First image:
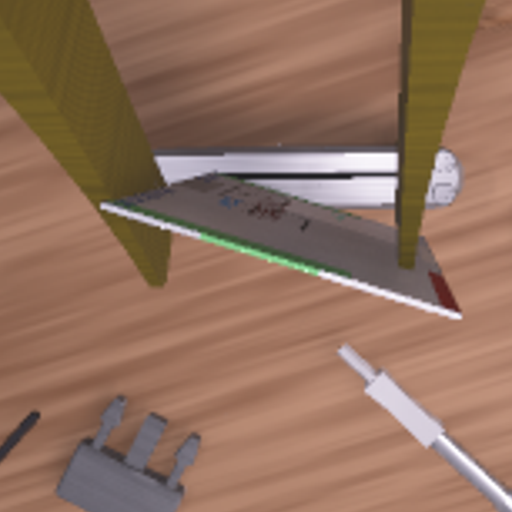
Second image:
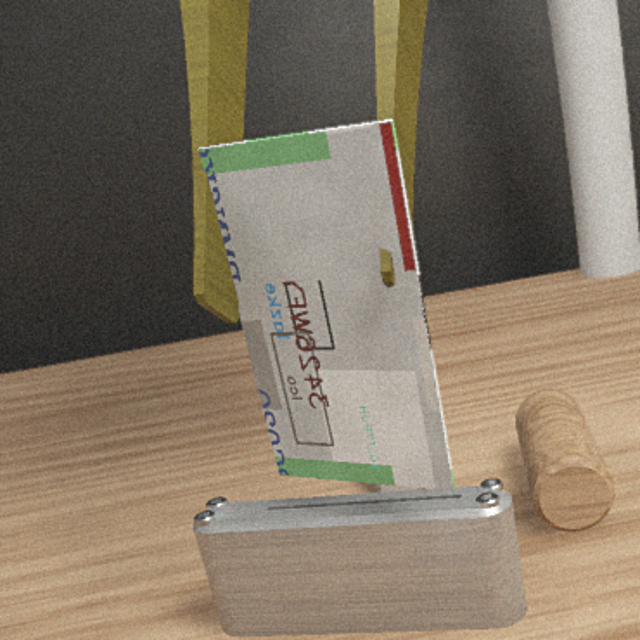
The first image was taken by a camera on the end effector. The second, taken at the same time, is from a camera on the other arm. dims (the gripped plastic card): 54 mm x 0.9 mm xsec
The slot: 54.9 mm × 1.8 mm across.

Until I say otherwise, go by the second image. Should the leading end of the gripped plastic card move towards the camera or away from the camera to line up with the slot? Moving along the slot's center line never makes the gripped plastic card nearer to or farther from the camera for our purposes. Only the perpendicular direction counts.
away
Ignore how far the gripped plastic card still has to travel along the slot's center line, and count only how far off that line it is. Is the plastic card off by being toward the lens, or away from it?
Toward the lens, 7.8 mm.
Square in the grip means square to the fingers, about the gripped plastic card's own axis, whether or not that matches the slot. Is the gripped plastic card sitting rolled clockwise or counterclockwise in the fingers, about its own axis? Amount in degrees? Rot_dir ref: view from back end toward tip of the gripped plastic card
clockwise, 18 degrees
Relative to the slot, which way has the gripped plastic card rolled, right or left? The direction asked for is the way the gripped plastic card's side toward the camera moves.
left
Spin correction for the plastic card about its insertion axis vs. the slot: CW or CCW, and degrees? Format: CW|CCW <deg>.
CCW 18
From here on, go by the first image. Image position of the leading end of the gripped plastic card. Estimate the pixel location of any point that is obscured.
(319, 205)
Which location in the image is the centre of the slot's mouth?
(306, 175)
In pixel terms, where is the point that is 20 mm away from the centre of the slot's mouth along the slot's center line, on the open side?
(299, 180)
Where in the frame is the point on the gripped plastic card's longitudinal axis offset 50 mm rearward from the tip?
(301, 230)
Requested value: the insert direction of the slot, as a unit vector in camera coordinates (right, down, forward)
[0.04, -0.08, 1.00]
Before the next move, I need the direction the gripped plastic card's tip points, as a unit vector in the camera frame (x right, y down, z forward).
[0.04, -0.08, 1.00]
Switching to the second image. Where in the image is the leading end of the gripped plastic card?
(362, 482)
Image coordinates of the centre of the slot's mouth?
(361, 502)
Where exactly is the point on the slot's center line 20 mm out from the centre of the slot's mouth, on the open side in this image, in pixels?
(347, 434)
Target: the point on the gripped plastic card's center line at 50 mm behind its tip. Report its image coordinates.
(322, 293)
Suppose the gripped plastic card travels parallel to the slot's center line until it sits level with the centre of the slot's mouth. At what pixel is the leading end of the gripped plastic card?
(369, 513)
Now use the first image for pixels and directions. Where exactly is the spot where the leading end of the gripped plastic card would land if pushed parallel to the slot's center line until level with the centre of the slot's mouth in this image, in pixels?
(321, 202)
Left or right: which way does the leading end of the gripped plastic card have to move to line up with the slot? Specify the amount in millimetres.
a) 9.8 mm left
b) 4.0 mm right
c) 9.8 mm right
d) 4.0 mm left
d
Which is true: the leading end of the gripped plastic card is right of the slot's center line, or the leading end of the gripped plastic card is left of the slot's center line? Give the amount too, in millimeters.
right, 4.0 mm
